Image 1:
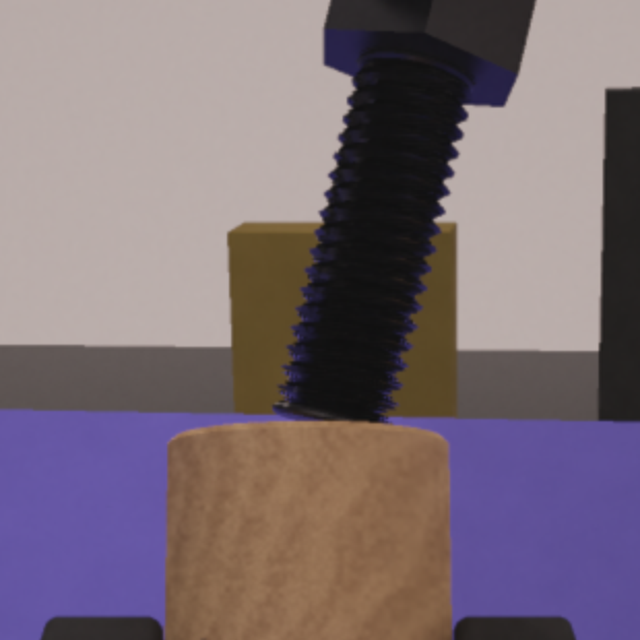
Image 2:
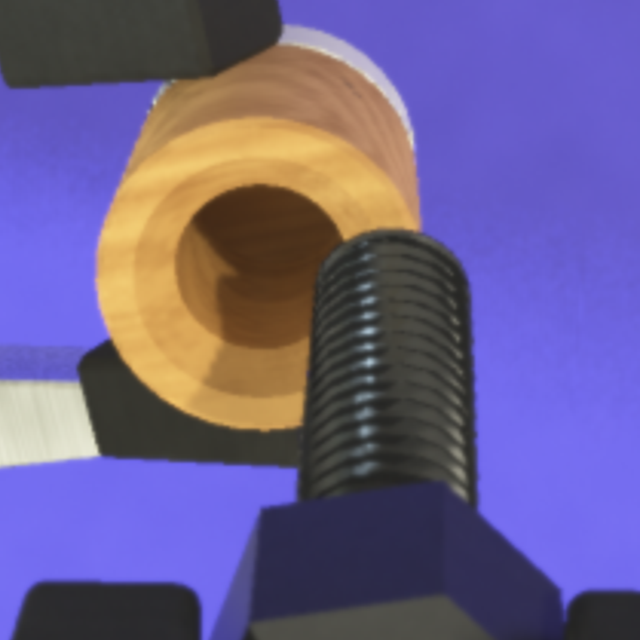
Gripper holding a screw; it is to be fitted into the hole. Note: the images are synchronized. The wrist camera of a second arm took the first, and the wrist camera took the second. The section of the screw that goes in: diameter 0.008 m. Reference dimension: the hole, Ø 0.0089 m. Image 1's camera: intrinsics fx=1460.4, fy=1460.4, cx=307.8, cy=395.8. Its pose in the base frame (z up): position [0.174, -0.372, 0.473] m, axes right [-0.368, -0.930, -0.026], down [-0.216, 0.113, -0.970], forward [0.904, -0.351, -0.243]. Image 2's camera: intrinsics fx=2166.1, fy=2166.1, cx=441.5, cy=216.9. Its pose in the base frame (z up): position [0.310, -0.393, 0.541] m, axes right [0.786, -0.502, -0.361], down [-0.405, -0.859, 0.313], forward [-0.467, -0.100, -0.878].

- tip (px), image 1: (330, 426)
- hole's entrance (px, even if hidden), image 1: (308, 439)
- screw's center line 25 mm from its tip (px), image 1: (421, 50)
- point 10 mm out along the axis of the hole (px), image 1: (308, 273)
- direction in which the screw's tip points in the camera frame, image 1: [-0.24, 0.97, -0.08]
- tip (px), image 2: (392, 291)
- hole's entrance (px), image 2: (260, 279)
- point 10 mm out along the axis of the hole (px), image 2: (249, 348)
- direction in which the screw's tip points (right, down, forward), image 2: [0.00, -0.51, 0.86]
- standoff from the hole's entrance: 2 mm
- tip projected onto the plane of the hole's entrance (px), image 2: (392, 281)
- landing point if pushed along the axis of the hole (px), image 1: (330, 452)
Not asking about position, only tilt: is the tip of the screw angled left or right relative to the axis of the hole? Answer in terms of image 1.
left
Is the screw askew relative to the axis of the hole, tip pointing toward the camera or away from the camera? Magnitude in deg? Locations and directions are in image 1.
away, 4.2 deg
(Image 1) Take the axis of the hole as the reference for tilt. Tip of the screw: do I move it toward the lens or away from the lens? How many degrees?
Toward the lens, 4.2°
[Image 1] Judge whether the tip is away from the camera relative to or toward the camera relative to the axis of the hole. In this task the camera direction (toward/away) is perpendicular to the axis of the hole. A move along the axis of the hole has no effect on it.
away
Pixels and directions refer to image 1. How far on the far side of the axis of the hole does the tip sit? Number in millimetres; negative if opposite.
6
